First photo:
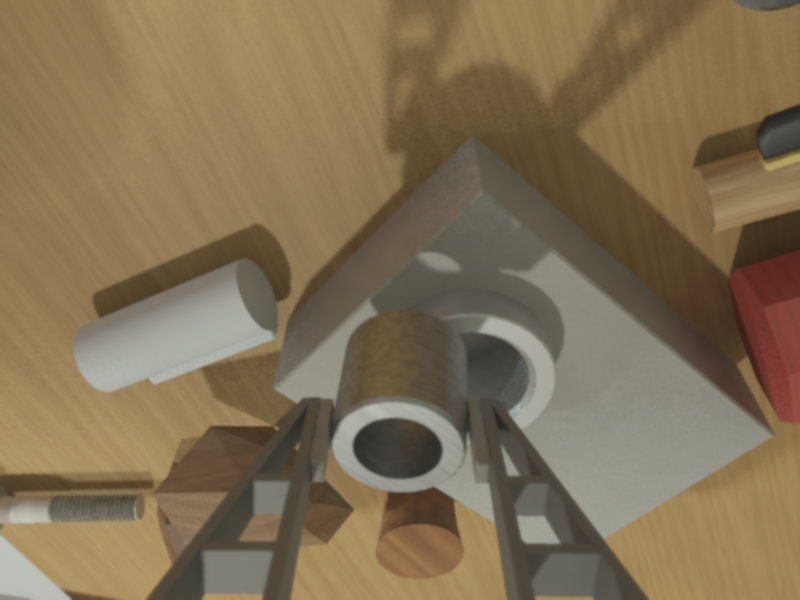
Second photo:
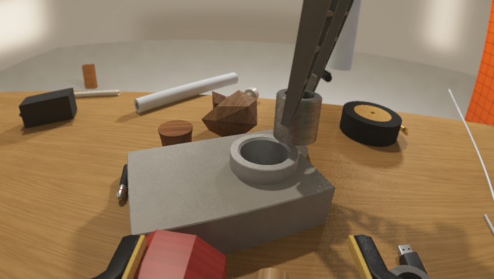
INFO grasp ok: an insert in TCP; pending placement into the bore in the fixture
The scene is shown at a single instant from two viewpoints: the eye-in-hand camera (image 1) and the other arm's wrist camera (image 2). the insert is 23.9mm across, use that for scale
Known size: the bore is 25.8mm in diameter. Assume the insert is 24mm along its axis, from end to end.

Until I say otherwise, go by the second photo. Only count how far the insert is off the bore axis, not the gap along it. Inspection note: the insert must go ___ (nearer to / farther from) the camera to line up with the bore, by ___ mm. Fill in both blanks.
Nearer to, 9.0 mm

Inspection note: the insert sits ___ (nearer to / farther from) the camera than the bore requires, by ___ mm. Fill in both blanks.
Farther from, 9.0 mm

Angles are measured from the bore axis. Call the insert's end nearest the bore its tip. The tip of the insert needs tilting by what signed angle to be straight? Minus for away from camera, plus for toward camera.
-3.9°

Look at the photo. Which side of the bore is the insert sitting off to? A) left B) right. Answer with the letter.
B
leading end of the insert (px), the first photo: [406, 358]
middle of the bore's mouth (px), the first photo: [468, 384]
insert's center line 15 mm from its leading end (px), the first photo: [400, 413]
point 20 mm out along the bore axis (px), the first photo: [476, 455]
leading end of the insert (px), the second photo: [294, 135]
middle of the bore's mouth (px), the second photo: [264, 149]
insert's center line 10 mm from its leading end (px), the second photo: [296, 118]
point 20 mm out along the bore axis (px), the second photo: [267, 115]
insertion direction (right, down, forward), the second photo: [-0.03, 0.87, 0.49]
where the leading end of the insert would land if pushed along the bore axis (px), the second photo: [293, 144]
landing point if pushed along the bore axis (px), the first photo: [406, 340]
